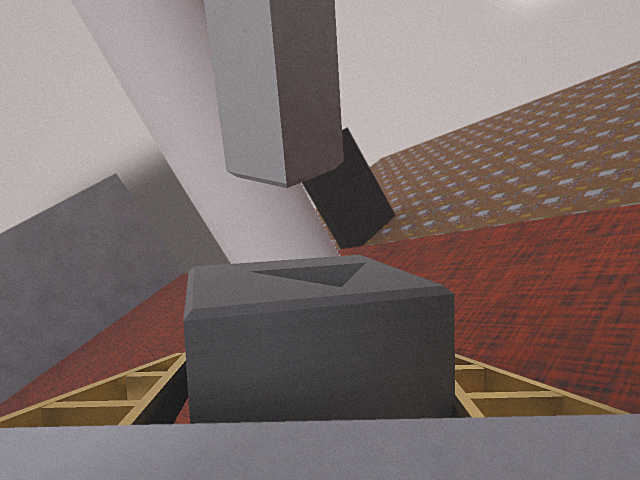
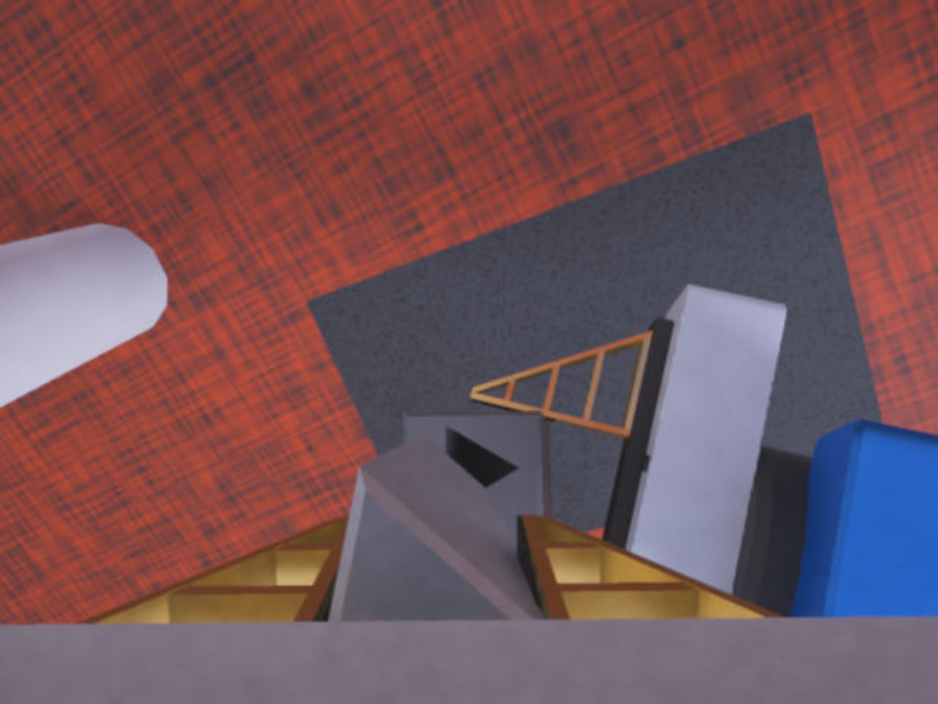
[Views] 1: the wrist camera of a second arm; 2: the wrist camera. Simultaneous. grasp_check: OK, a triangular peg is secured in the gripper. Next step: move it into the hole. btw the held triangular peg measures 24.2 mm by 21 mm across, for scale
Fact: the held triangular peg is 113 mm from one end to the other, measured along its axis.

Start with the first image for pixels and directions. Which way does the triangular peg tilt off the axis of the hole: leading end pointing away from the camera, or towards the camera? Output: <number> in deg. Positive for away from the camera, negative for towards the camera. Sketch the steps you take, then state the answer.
If it were straight, the triangular peg would be seen about 92° from end-on
It's seen about 81° from end-on
Its tail end leans 92 - 81 = 11° towards the camera, so its leading end points away from the camera
So: +11
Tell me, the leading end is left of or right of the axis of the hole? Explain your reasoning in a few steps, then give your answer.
Leading end at (286, 177), hole at (318, 272)
Gap along the axis ≈ 18.1 mm
Pushed straight in, it lands at (290, 270)
Its miss has a component of 28.1 px left
Scale that way ≈ 5.19 px/mm
Offset = 28.1 / 5.19 = 5.4 mm
So: left
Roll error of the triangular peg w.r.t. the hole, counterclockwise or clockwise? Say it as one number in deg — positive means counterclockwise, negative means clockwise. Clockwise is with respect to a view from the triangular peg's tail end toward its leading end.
-11
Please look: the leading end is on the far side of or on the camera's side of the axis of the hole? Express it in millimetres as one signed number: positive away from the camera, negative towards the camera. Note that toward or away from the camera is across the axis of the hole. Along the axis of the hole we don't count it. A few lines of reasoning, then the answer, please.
Leading end at (286, 177), hole at (318, 272)
Gap along the axis ≈ 18.1 mm
Pushed straight in, it lands at (290, 270)
Its miss has a component of 3.1 px away from the camera
Scale that way ≈ 0.9 px/mm
Offset = 3.1 / 0.9 = 3.4 mm
So: +3.4
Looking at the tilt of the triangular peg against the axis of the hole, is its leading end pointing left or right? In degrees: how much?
right, 3°
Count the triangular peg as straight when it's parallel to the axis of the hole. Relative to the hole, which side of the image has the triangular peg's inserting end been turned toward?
Right
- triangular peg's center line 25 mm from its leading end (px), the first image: (273, 36)
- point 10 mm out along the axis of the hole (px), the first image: (316, 219)
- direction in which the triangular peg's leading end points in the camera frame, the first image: [0.07, 0.95, 0.29]
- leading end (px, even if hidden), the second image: (441, 484)
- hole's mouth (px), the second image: (469, 468)
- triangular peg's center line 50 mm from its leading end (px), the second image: (433, 512)
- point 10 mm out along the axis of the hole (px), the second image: (463, 467)
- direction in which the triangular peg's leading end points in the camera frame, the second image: [-0.01, 0.10, 1.00]
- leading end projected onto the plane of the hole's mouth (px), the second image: (454, 484)
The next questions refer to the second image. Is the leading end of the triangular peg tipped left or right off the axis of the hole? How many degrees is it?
left, 10°
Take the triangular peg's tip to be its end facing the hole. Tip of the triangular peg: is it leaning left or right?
Left.
